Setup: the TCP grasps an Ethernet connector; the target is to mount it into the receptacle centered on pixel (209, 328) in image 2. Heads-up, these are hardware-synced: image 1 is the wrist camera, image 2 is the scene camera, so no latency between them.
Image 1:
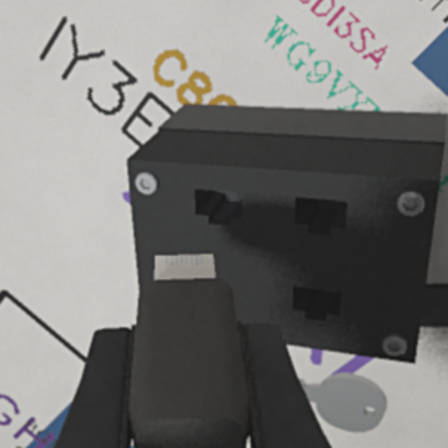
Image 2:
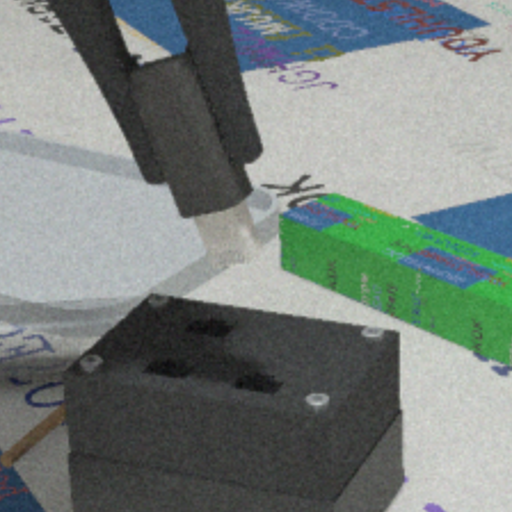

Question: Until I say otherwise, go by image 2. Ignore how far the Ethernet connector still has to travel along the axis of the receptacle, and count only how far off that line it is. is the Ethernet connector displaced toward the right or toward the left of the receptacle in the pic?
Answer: toward the right

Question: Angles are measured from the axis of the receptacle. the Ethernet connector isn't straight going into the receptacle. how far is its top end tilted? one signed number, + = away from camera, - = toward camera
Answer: +9°

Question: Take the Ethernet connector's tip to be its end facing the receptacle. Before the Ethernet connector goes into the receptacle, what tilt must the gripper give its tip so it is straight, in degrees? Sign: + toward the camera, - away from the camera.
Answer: -9°

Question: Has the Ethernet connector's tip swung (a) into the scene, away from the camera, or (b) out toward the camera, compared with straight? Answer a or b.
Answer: b

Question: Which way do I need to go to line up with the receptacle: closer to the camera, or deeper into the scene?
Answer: Deeper into the scene.

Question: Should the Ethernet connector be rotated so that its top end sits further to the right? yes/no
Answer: yes

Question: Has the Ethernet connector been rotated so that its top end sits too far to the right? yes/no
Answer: no

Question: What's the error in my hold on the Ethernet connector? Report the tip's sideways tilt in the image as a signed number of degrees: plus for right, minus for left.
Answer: 17°
